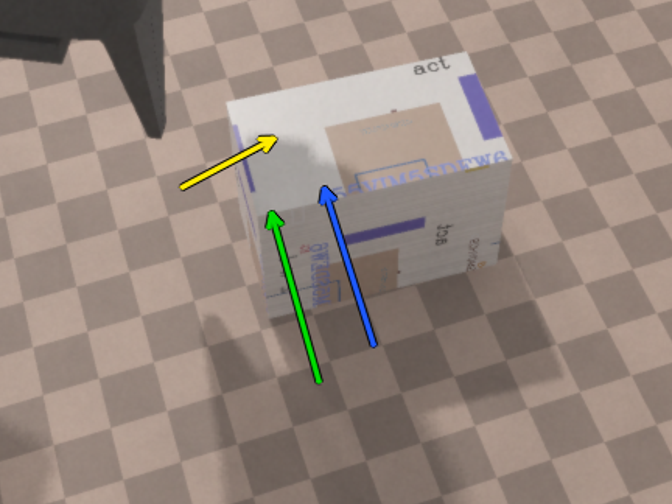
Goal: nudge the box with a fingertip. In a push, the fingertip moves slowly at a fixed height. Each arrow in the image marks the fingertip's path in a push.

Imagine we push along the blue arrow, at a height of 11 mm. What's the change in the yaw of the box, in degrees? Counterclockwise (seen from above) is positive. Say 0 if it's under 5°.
-46
